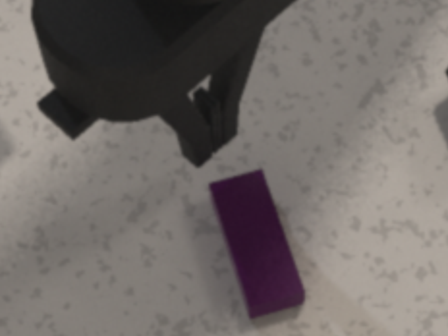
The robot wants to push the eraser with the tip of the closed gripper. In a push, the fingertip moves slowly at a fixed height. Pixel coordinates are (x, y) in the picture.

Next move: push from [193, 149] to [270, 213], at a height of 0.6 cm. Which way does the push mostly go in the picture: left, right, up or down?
right

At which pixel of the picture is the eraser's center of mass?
[255, 243]

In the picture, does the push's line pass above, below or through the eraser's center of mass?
Above it

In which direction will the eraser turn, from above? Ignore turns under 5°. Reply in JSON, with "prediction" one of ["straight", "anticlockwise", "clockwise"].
{"prediction": "clockwise"}
